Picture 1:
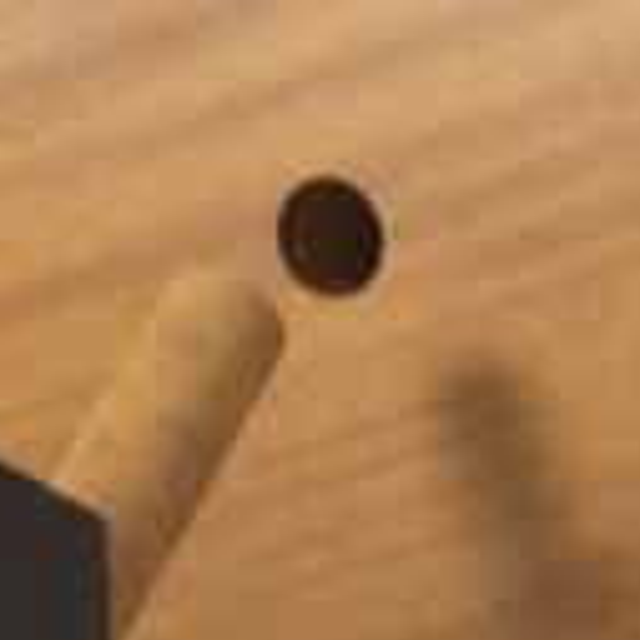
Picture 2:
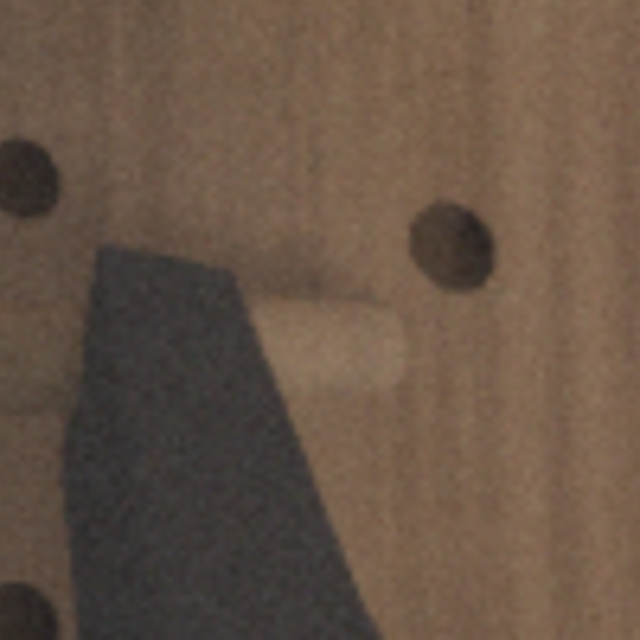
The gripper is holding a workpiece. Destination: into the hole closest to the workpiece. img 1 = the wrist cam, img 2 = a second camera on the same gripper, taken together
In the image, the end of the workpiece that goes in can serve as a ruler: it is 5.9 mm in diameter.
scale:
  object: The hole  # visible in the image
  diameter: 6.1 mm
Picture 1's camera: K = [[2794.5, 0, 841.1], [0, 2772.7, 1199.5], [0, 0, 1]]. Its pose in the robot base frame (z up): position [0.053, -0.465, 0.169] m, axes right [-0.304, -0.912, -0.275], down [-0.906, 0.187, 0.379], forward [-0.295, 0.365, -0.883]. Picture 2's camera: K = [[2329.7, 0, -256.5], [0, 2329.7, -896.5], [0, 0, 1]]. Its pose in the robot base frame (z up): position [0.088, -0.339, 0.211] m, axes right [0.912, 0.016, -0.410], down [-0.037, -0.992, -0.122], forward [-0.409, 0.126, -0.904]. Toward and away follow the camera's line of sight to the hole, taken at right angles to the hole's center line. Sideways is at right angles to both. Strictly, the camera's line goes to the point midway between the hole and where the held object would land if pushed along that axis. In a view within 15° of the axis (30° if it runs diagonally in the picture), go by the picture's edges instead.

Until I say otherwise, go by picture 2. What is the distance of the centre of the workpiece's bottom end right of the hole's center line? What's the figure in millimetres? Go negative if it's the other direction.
-1.8
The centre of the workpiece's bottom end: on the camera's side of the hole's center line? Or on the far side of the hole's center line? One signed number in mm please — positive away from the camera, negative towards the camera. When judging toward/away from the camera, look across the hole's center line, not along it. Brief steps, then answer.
Picture 2: tip at [378, 342], hole at [452, 247]
Picture 1: tip at [232, 309], hole at [330, 238]
Let g be the gap along the axis, d the offset away from picture 2's camera, and s the offset to the right in picture 2
s ≈ -1.8 mm
In picture 2 it looks 7.5 mm out along the axis: 0.33 g + 0.94 d + 0.01 s = 7.5
In picture 1 it looks 5.1 mm out along the axis: 0.44 g - 0.87 d - 0.22 s = 5.1
Solving: g = 15.6 mm, d = 2.5 mm
Answer: +2.5
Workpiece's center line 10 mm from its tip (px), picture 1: [151, 449]
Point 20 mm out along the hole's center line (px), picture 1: [136, 270]
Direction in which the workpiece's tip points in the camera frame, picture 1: [0.24, -0.81, 0.54]
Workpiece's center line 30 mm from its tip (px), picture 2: [45, 356]
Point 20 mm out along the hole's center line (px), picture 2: [409, 348]
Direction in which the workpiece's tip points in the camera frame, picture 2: [0.80, 0.26, 0.54]
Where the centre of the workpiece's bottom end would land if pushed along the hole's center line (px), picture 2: [413, 263]
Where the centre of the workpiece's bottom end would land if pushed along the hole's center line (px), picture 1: [373, 280]
